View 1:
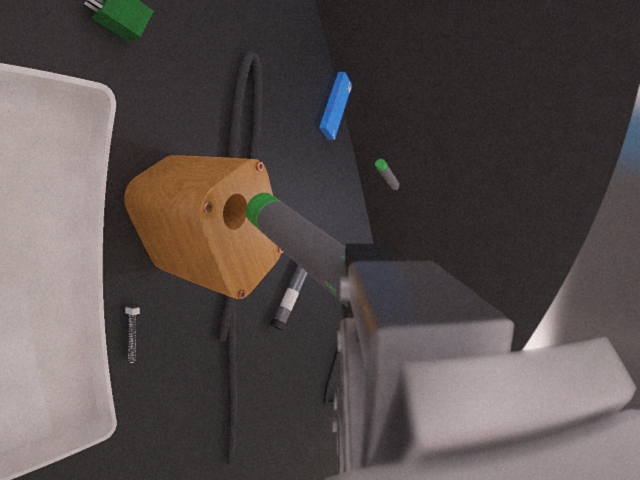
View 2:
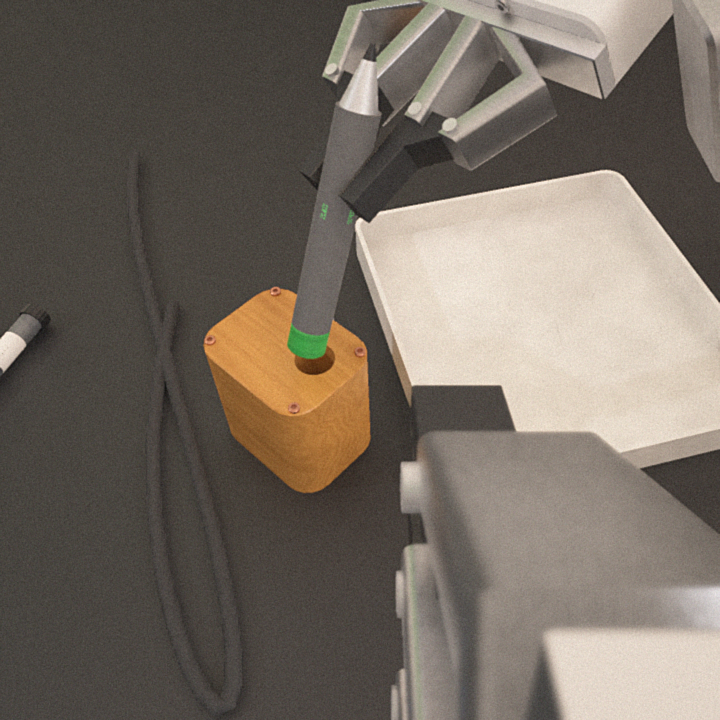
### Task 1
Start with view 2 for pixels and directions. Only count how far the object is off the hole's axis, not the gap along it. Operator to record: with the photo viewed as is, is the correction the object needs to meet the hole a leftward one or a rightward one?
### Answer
Rightward
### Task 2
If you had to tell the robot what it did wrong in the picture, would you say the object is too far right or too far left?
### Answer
I'd say it's too far left.
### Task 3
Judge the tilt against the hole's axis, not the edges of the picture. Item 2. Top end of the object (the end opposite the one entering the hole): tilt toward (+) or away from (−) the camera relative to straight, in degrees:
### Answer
-18°
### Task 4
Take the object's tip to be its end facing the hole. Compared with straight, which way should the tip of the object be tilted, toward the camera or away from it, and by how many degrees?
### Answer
Away from the camera, 18°
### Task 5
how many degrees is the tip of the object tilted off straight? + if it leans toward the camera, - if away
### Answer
+18°
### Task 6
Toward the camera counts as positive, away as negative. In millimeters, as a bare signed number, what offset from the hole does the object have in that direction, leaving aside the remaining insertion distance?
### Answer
3.5
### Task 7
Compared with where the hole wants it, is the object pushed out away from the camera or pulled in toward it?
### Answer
Pulled in
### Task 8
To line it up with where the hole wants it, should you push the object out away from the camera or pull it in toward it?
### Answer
Push out
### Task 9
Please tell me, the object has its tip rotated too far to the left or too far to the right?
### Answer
Too far to the left.
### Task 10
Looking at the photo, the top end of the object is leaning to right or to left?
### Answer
right
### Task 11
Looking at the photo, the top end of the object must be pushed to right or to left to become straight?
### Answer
left
